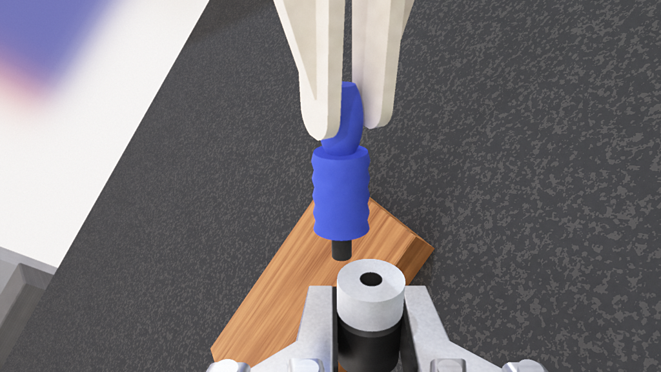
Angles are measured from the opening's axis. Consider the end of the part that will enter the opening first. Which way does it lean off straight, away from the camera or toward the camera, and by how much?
Toward the camera, 7°

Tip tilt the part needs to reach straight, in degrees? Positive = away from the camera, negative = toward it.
+7°

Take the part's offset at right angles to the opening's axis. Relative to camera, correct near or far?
Near

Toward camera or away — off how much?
3.7 mm away from the camera.

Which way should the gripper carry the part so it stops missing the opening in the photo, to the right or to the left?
It should carry it to the right.
